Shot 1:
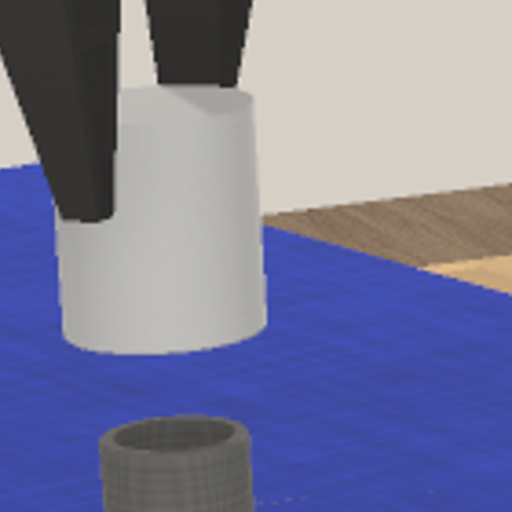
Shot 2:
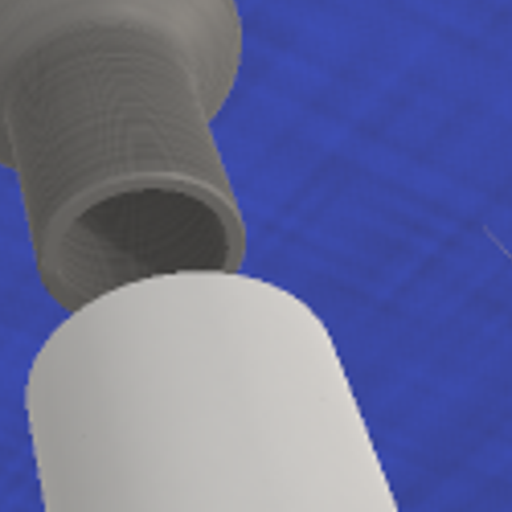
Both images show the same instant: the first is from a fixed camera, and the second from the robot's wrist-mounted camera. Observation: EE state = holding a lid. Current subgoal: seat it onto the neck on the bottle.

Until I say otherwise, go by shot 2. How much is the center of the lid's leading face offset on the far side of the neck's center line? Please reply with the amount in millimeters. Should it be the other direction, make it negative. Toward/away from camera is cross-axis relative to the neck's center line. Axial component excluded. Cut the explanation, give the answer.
-0.2
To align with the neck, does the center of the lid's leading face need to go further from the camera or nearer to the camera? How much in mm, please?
0.2 mm further
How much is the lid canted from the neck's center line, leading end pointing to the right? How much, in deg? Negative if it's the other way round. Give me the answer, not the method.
0.0
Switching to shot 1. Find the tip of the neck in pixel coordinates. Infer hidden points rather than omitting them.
(174,434)
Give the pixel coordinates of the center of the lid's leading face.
(165,330)
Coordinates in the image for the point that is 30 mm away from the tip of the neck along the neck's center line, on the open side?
(156,159)
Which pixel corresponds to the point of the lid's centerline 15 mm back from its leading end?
(156,192)
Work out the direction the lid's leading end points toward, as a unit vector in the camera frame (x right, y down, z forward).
[0.05, 0.97, 0.23]
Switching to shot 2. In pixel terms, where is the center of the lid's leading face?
(179,382)
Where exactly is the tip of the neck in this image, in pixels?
(142,254)
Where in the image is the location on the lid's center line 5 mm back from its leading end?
(198,447)
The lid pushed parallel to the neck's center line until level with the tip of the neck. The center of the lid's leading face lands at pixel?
(142,252)
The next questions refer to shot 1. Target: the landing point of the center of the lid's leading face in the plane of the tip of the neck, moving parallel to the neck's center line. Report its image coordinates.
(172,434)
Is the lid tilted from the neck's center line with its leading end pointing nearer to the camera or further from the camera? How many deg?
0.0°
